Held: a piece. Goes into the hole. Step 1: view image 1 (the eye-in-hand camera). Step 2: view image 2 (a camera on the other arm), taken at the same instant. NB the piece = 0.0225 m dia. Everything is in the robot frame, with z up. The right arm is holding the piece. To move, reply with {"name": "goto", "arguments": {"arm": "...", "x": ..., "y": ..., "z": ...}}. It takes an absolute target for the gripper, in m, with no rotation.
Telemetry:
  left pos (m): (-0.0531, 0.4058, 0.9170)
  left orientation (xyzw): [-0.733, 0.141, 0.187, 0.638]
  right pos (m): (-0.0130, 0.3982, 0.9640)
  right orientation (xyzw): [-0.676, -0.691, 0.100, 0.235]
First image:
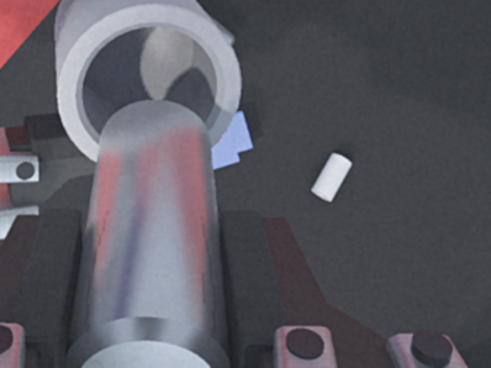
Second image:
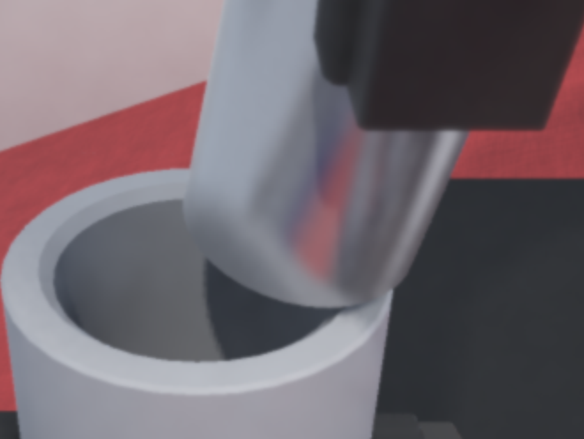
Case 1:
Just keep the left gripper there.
{"name": "goto", "arguments": {"arm": "left", "x": -0.0531, "y": 0.4058, "z": 0.9170}}
